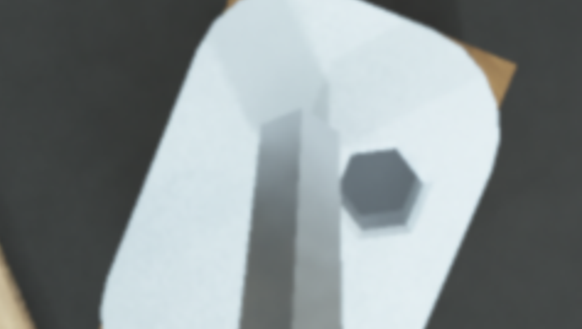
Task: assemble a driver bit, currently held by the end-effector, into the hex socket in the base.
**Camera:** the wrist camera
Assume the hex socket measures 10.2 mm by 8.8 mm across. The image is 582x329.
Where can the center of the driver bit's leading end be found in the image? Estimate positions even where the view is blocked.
(298, 146)
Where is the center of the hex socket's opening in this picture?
(378, 190)
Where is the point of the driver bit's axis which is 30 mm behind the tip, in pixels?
(290, 298)
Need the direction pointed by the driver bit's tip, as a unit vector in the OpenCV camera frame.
[0.03, -0.44, 0.90]
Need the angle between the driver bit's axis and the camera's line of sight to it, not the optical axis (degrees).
26°
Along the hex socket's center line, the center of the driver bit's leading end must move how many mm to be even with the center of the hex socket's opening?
Hard to tell from nearly end-on: about 1 to 16 mm. A look from the side would settle it.
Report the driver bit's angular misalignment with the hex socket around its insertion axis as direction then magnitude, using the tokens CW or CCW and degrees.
CCW 16
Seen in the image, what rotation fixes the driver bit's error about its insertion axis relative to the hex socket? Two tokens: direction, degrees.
clockwise 16
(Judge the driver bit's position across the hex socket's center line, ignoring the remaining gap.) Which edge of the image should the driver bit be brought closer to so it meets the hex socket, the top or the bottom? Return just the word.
bottom
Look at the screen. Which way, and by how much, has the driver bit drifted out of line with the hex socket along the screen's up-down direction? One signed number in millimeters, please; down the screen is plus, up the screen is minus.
-5.4 mm
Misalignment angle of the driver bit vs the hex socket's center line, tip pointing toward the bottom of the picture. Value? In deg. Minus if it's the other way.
-20
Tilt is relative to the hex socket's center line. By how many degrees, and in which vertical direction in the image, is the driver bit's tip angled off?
20° up
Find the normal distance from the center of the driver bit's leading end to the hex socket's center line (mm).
10.3 mm
